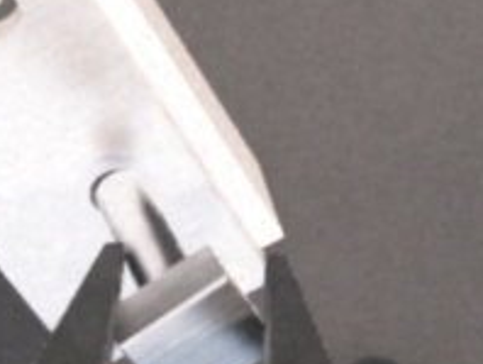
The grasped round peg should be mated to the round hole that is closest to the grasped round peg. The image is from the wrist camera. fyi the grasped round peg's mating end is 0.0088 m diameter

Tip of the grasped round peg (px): (121, 193)
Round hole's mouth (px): (117, 192)
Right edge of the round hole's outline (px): (144, 187)
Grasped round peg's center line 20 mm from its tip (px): (161, 270)
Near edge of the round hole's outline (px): (113, 169)
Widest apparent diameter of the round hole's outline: 56 px
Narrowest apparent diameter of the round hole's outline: 46 px
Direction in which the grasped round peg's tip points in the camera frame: [-0.31, -0.46, 0.83]
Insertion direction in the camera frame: [-0.11, -0.46, 0.88]
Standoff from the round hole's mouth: 8 mm
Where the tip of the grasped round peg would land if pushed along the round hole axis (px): (116, 167)
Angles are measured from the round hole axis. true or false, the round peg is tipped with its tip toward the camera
true
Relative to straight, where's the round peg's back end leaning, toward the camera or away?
It's leaning away from the camera.
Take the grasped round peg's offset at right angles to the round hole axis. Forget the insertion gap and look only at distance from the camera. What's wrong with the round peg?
Too close to the camera.
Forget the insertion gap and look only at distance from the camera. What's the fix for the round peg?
Move it away from the camera.
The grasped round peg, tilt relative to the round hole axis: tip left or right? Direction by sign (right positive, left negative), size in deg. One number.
-11
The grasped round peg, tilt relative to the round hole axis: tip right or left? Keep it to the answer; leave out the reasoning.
Left
